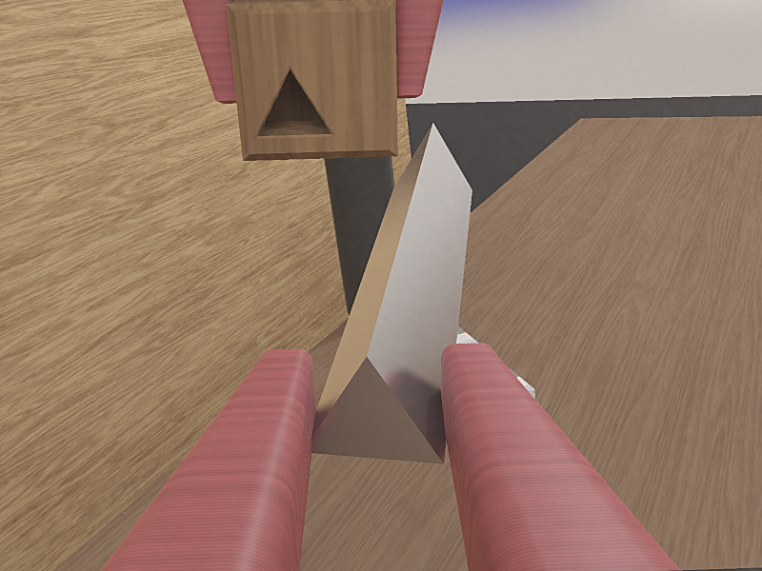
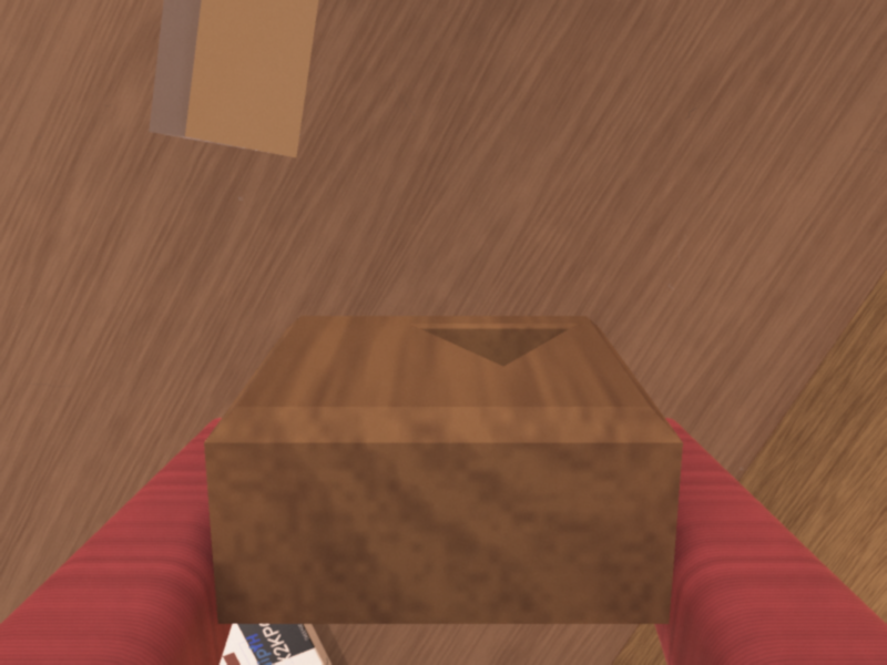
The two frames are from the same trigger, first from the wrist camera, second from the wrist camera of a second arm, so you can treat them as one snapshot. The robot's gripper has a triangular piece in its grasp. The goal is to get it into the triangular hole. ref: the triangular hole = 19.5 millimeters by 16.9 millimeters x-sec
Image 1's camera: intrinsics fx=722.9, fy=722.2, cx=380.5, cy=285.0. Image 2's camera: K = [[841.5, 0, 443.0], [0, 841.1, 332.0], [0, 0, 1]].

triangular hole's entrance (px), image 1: (292, 114)
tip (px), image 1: (432, 167)
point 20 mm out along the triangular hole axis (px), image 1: (285, 131)
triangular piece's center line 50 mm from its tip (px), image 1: (408, 267)
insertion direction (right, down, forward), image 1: [-0.02, -0.42, 0.91]
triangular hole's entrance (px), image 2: (496, 336)
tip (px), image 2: (211, 142)
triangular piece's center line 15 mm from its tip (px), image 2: (227, 15)
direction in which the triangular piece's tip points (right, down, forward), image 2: [-0.17, 0.97, 0.16]
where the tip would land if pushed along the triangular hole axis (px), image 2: (223, 317)
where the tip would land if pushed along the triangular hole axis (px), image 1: (425, 145)
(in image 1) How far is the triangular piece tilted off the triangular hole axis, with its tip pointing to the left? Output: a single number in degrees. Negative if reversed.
-10
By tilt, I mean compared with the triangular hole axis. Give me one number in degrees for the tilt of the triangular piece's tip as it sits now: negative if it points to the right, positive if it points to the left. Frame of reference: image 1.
-10°
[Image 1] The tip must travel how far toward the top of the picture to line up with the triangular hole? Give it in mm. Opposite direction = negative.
8
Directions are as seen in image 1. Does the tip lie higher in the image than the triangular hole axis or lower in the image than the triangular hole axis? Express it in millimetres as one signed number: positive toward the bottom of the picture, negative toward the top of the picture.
8
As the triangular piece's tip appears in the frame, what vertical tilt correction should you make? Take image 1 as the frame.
Tip tilted down
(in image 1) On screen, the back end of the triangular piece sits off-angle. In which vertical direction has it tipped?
Down
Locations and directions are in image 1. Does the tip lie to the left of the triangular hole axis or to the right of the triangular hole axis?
right
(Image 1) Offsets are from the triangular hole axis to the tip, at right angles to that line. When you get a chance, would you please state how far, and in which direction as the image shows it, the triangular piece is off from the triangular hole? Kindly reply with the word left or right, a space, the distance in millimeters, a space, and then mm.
right 35 mm
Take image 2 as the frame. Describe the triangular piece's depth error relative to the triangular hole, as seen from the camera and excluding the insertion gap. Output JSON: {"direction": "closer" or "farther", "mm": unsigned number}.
{"direction": "farther", "mm": 13}
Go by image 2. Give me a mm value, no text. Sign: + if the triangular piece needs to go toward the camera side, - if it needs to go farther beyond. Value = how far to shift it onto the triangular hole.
13
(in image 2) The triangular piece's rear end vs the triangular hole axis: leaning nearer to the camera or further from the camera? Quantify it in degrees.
further, 4°
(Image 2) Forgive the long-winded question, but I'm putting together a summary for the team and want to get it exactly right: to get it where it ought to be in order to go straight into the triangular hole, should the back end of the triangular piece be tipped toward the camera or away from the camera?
Toward
